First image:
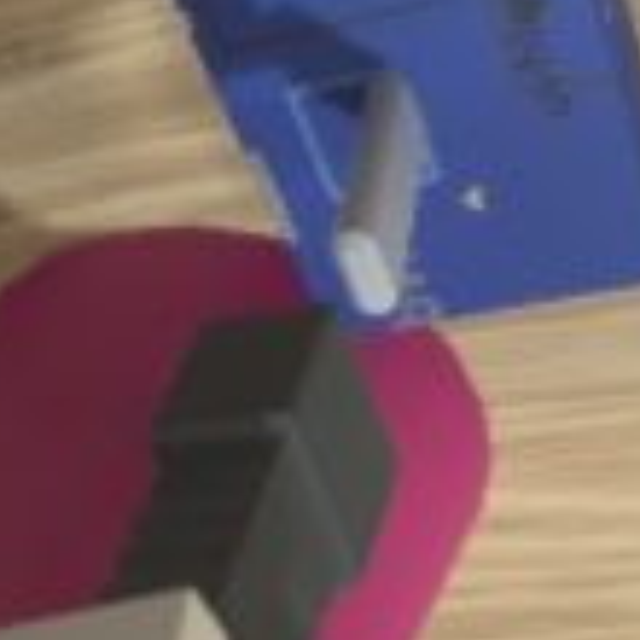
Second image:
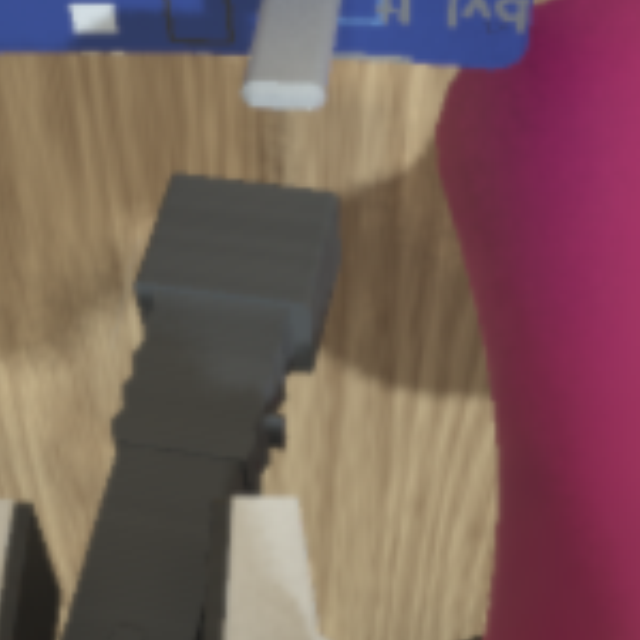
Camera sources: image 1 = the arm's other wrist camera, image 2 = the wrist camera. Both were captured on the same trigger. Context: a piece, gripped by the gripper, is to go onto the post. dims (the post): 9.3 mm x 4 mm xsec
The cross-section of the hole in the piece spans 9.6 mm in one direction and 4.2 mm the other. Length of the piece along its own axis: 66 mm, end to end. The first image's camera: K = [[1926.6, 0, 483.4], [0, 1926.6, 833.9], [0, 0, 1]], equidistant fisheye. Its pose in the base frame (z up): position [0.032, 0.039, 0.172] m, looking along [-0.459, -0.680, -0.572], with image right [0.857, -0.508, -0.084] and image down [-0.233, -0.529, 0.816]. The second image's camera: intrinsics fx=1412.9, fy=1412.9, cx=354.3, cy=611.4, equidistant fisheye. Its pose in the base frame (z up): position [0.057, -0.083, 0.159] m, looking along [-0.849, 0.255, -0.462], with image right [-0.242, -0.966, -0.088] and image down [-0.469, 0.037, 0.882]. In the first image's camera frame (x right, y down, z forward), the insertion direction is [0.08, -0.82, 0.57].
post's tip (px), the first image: [363, 280]
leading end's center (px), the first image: [302, 395]
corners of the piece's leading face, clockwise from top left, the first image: [196, 320], [337, 297], [405, 469], [270, 486]
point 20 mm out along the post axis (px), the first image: [330, 437]
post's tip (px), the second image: [282, 101]
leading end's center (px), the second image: [257, 217]
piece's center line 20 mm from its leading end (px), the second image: [212, 374]
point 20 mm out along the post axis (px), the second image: [258, 232]
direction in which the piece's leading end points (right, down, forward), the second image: [0.18, -0.90, 0.40]
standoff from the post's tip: 15 mm
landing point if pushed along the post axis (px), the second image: [275, 120]
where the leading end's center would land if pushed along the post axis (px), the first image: [328, 279]

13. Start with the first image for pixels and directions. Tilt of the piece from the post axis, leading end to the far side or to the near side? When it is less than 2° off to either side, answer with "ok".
far side

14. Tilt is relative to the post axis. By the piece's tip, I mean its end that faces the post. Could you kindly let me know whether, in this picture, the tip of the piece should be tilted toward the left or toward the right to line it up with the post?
The tip should be tilted toward the left.

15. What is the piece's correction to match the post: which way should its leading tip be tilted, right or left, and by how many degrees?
Left, 6 degrees

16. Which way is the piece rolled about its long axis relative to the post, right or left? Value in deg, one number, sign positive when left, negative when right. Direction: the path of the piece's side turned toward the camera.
0

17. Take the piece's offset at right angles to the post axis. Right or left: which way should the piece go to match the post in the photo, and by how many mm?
Right, 3 mm

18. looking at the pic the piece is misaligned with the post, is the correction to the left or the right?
to the right
